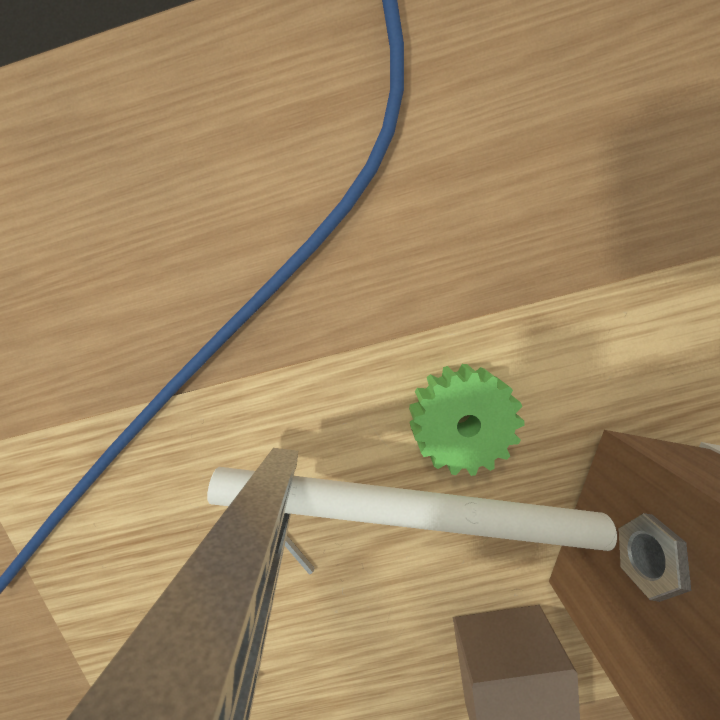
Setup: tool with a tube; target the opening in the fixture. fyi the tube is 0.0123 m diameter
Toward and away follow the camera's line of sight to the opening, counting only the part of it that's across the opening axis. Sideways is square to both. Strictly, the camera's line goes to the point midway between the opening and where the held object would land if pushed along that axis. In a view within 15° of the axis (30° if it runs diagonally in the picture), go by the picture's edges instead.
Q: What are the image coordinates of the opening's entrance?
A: [645, 555]
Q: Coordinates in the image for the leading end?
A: [603, 531]
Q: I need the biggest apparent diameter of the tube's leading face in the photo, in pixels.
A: 39 px
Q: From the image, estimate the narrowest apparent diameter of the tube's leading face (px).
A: 23 px
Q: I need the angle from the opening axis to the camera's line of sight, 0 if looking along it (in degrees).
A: 48°
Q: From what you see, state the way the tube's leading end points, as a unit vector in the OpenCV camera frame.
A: [0.99, 0.13, 0.03]
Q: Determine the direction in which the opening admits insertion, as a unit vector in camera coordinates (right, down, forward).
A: [0.98, 0.18, 0.04]
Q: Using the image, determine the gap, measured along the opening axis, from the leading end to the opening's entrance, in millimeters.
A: 7 mm
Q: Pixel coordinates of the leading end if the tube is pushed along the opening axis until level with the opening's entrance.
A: [623, 534]
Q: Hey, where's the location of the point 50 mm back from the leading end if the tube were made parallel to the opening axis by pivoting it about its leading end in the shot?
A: [468, 508]
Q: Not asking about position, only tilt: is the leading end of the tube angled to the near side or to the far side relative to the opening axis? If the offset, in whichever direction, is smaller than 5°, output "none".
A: none
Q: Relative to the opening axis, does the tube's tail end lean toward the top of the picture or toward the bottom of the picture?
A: down
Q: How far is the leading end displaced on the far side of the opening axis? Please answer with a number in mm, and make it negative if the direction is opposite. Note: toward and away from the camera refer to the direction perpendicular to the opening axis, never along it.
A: +8
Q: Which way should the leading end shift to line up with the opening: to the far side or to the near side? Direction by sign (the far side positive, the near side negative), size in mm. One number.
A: -8
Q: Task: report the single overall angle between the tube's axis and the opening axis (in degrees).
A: 3°
